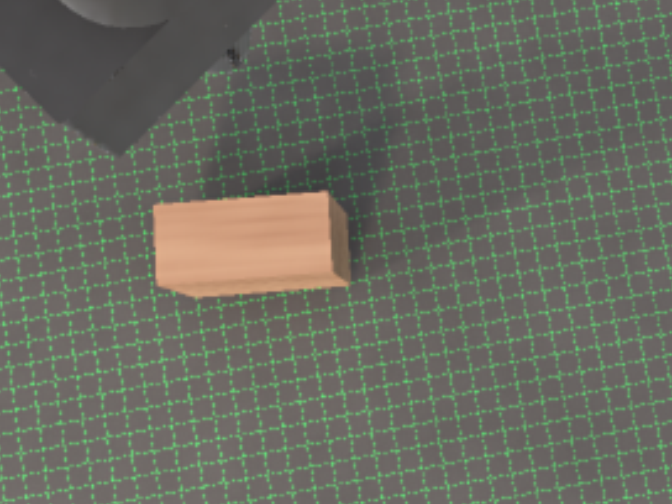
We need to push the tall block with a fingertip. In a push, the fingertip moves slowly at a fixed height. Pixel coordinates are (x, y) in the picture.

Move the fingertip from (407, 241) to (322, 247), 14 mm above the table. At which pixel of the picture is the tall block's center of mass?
(257, 247)

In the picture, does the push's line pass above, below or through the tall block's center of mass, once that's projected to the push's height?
Through it

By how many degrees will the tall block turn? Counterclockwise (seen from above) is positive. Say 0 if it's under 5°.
0
